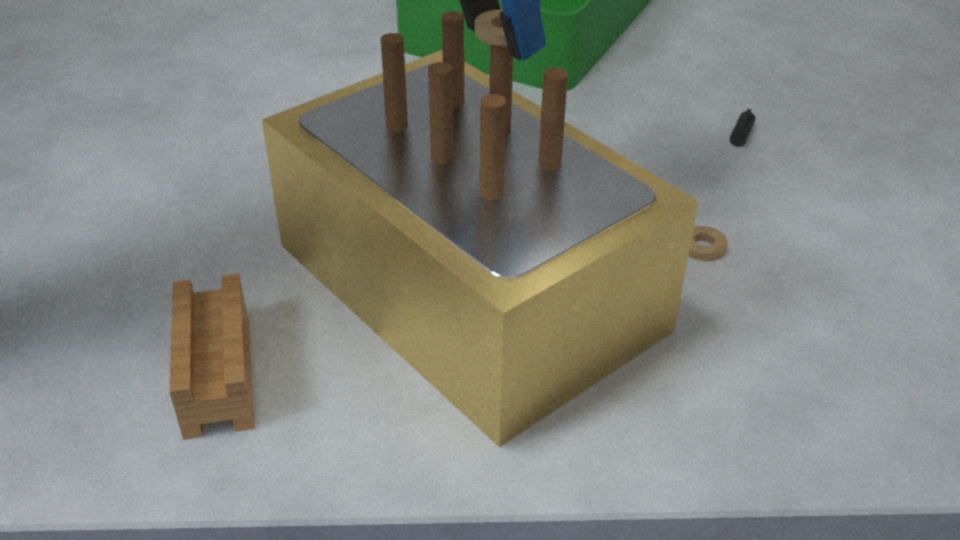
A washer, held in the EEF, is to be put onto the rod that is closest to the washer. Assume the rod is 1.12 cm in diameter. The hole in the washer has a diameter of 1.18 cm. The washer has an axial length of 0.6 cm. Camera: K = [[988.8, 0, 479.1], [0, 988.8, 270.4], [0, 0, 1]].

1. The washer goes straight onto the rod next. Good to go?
Yes. It's lined up and straight, so push it straight on.
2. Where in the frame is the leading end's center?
(502, 33)
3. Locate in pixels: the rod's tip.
(501, 43)
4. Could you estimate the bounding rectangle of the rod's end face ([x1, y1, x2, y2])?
[490, 38, 513, 49]
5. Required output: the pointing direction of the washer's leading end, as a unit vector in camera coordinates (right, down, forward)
[-0.01, 0.76, 0.65]
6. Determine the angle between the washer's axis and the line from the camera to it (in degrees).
63
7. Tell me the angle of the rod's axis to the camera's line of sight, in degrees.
63
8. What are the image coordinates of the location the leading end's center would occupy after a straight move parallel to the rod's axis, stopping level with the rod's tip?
(502, 43)
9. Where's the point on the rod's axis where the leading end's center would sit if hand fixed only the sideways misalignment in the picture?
(502, 33)
